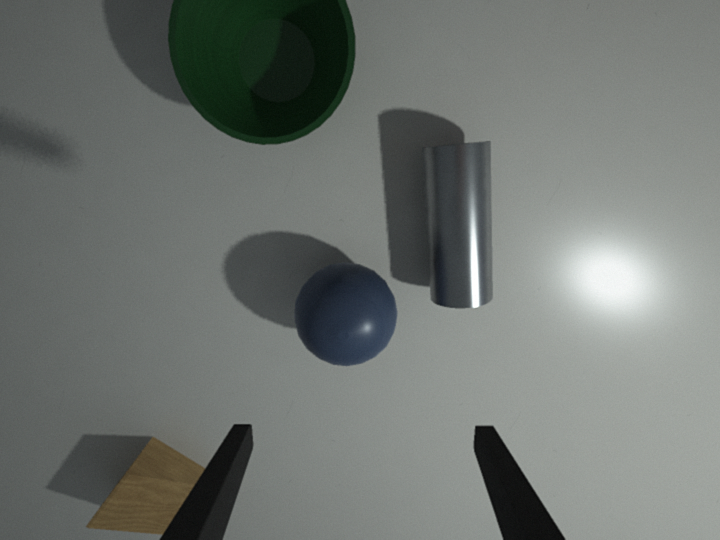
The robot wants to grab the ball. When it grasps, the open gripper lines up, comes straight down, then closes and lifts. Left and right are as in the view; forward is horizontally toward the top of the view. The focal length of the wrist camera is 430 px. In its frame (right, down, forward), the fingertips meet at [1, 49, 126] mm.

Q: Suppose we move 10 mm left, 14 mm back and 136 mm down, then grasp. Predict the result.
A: It's held firmly, and lifts cleanly.

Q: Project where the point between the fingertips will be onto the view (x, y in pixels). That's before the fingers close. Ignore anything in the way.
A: [346, 310]

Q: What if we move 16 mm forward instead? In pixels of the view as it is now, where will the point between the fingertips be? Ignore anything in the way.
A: [363, 388]

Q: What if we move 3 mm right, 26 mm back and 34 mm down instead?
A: [370, 435]
